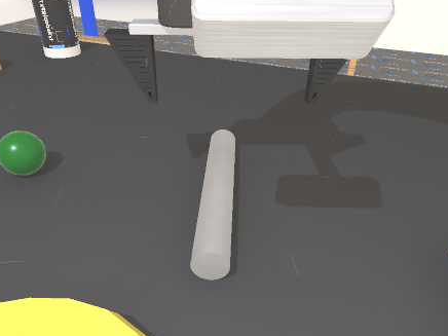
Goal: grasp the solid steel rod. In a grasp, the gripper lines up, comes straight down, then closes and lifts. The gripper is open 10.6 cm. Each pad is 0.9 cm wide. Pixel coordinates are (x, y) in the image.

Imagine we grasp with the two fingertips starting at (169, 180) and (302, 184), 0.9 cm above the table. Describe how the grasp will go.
It's held firmly, and lifts cleanly.
